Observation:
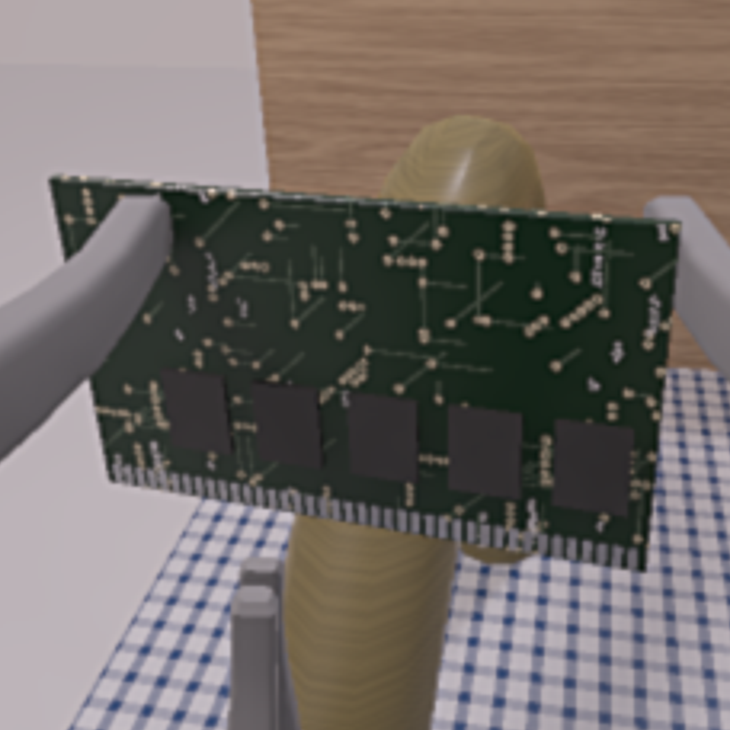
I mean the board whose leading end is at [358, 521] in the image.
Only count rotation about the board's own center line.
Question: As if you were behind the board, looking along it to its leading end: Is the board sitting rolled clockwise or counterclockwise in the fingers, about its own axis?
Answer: clockwise
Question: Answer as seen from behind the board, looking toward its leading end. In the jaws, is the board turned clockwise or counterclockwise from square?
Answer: clockwise
